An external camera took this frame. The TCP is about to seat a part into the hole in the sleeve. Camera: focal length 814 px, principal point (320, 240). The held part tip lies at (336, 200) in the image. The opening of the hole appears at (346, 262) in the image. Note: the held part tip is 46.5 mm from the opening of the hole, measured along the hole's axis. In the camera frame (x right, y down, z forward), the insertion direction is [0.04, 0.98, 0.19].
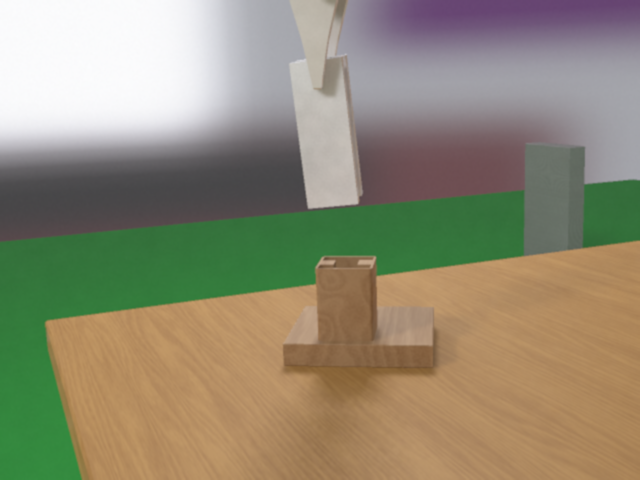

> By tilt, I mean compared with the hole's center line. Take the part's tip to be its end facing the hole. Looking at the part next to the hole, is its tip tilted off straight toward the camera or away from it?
Its tip is tilted off away from the camera.
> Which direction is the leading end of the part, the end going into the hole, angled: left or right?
right
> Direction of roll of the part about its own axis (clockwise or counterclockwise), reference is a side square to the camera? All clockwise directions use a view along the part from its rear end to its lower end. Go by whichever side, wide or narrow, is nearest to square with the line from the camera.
Clockwise
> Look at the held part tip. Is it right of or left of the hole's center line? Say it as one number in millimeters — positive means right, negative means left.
-6.4
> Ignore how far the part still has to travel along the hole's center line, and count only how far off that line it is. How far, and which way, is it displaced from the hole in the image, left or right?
6.4 mm left
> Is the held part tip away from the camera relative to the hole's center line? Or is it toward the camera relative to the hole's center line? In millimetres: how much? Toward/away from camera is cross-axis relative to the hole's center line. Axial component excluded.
Unclear from this view: probably between 3.0 mm toward and 12.0 mm away. A closer look or another angle would help.
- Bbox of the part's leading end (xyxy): [308, 193, 362, 208]
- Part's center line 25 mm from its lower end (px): (331, 167)
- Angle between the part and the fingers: 6 degrees
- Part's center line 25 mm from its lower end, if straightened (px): (334, 167)
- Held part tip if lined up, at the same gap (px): (344, 201)
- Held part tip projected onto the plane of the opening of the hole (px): (337, 261)
